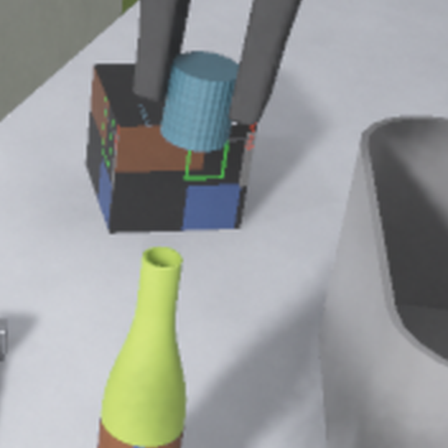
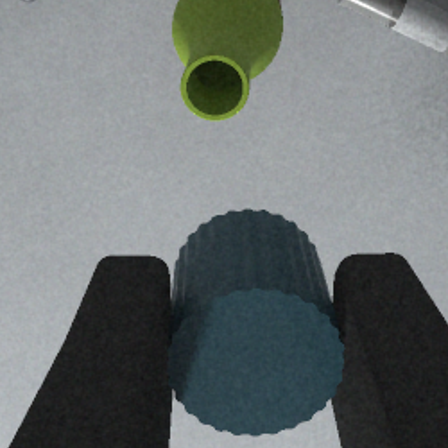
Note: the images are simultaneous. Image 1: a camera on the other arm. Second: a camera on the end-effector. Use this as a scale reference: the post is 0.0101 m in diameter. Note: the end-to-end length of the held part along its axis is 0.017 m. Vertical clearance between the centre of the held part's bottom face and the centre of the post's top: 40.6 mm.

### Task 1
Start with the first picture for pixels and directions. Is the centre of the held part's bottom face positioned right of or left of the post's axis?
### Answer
Right
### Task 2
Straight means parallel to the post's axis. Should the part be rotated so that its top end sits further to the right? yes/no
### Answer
no
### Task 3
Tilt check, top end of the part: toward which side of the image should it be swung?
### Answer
Left
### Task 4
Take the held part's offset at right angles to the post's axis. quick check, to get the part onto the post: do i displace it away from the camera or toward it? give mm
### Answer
away from the camera, 9.9 mm
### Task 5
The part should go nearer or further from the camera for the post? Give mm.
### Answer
Further, 9.9 mm.
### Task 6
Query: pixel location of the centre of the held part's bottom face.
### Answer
(194, 134)
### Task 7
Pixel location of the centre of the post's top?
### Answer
(162, 257)
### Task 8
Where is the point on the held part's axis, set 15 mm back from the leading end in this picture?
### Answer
(206, 74)
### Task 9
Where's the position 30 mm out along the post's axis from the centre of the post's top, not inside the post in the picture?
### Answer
(175, 152)
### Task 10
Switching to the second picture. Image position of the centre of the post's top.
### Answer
(214, 88)
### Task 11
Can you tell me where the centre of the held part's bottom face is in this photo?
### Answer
(247, 276)
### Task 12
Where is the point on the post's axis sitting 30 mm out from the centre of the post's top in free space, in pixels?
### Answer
(200, 157)
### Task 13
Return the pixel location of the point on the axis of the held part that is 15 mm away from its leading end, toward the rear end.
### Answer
(254, 354)
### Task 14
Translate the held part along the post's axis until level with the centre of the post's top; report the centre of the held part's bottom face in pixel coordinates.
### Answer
(251, 147)
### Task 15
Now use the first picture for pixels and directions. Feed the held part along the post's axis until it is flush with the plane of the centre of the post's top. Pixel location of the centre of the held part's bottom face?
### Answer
(174, 282)
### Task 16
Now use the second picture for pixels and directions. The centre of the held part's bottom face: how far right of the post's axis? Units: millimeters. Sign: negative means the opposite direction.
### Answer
6.3
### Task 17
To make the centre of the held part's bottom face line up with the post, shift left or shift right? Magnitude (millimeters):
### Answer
Left, 6.3 mm
